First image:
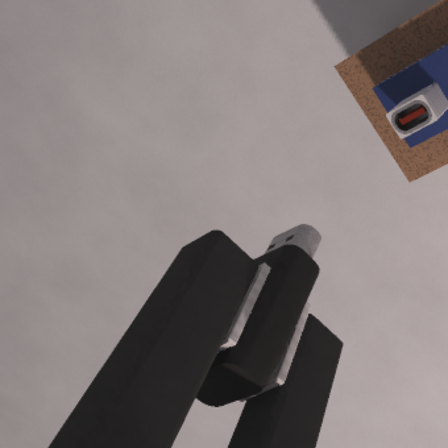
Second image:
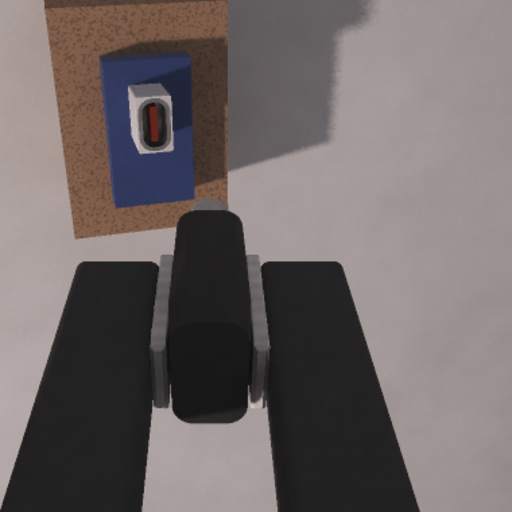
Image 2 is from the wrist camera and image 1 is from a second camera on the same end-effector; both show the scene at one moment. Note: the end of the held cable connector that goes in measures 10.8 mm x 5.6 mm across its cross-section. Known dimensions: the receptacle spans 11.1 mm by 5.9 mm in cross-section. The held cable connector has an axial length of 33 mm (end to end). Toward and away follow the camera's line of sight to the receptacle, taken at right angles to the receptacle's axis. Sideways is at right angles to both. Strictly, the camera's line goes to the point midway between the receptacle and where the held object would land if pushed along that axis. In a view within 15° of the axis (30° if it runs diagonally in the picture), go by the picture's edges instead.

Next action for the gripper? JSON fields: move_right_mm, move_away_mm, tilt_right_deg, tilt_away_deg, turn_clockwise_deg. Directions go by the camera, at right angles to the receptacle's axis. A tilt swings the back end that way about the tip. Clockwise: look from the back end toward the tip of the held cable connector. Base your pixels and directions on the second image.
{"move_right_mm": 1.0, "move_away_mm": 3.4, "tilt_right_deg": 12, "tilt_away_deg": 6, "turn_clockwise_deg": -1}
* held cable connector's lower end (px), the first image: [297, 239]
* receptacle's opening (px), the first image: [411, 117]
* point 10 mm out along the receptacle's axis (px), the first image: [399, 128]
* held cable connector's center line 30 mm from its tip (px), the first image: [229, 369]
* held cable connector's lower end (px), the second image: [209, 231]
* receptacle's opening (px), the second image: [154, 125]
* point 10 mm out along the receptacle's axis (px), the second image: [161, 137]
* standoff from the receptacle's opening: 65.5 mm
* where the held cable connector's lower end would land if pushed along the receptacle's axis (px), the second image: [144, 115]
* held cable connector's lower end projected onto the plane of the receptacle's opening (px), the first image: [408, 128]
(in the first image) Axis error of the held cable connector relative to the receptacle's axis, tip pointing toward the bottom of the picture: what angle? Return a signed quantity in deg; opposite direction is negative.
-12
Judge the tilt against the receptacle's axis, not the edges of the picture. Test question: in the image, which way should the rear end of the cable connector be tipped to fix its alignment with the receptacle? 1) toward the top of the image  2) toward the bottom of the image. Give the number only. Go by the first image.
1
